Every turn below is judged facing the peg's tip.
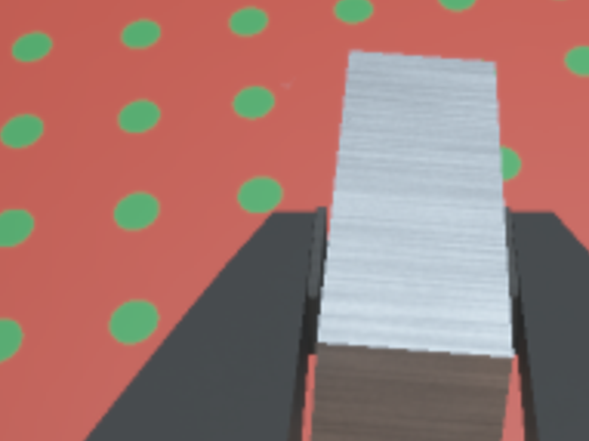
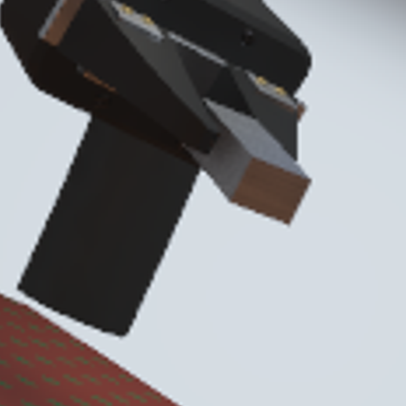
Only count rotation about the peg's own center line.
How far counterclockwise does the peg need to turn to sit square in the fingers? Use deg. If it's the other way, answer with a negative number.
-4
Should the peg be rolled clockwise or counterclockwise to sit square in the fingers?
clockwise
